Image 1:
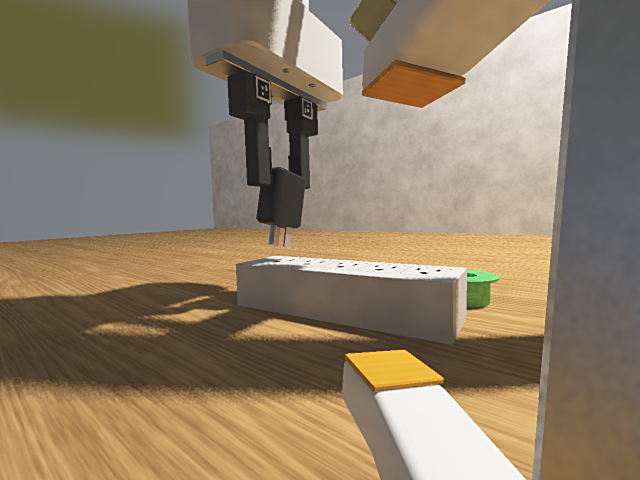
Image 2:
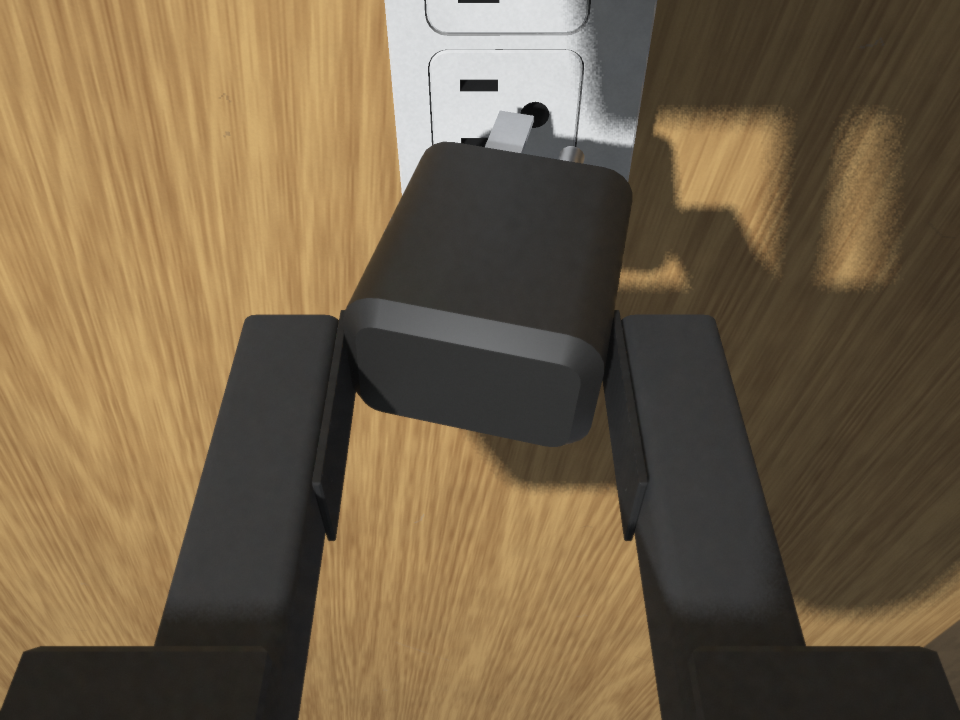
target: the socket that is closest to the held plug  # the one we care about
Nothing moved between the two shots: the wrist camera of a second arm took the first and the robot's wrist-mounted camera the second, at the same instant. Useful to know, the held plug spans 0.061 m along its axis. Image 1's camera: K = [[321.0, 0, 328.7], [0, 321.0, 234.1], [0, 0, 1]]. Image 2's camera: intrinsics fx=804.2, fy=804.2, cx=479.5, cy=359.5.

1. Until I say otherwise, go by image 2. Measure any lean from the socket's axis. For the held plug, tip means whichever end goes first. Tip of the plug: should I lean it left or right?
Left.
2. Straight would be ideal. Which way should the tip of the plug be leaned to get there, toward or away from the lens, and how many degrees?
Toward the lens, 2°
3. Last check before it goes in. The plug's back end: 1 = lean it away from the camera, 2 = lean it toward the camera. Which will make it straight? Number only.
1
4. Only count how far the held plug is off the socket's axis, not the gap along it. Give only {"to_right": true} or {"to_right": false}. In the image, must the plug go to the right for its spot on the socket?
{"to_right": false}
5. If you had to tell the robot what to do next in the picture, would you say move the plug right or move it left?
I'd say move it left.
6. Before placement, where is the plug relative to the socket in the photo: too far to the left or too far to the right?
It's too far to the right.
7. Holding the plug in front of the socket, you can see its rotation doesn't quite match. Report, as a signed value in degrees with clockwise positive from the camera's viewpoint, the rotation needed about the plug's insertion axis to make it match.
-3 degrees
